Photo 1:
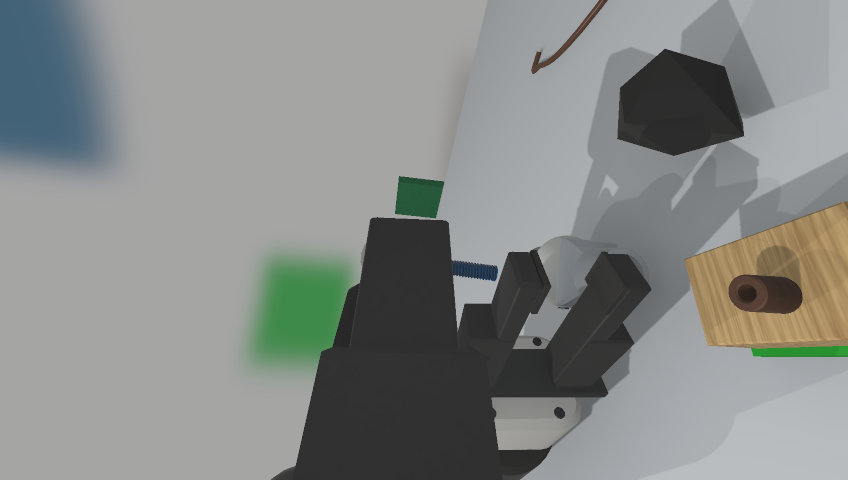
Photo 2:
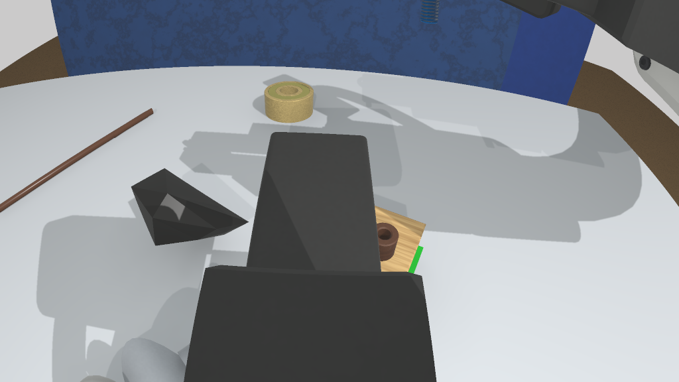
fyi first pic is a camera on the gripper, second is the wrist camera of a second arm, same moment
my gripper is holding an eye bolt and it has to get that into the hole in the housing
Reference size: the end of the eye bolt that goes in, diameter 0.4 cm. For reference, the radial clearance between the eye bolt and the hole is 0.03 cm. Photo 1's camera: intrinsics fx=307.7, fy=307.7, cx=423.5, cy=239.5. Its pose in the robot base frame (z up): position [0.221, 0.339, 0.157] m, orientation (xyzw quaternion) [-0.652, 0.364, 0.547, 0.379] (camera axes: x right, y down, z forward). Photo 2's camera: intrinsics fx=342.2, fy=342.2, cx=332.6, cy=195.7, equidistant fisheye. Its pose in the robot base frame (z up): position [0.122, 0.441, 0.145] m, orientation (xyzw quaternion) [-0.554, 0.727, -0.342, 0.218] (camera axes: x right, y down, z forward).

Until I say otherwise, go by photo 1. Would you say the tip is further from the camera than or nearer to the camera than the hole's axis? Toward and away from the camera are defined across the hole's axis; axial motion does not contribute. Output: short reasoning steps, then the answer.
Photo 1: tip at [495, 273], hole at [745, 292]
Photo 2: tip at [428, 21], hole at [384, 233]
Let g be the gap along the axis, d the offset away from photo 1's camera, and s the offset downward in photo 1
s ≈ -1.1 mm
In photo 1 it looks 41.9 mm out along the axis: 0.67 g + 0.74 d + 0.01 s = 41.9
In photo 2 it looks 44.7 mm out along the axis: 0.61 g - 0.71 d - 0.34 s = 44.7
Solving: g = 67.5 mm, d = -4.5 mm
Answer: Nearer
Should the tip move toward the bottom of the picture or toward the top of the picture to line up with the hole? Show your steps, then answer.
Tip at [495, 273], hole at [745, 292]
Gap along the axis ≈ 67.3 mm
Pushed straight in, it lands at [763, 289]
Its miss has a component of 4.4 px toward the top of the picture
Scale that way ≈ 3.96 px/mm
Offset = 4.4 / 3.96 = 1.1 mm
Answer: Down
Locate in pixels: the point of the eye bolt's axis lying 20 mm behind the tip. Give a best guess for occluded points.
[413, 262]
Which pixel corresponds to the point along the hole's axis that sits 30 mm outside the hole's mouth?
[633, 286]
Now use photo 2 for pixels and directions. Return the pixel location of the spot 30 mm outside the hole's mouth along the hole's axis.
[399, 164]
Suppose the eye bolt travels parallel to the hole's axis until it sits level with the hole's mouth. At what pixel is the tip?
[389, 223]
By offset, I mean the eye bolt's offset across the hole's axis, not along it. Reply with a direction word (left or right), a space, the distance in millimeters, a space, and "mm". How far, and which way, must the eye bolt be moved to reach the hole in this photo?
left 0.8 mm
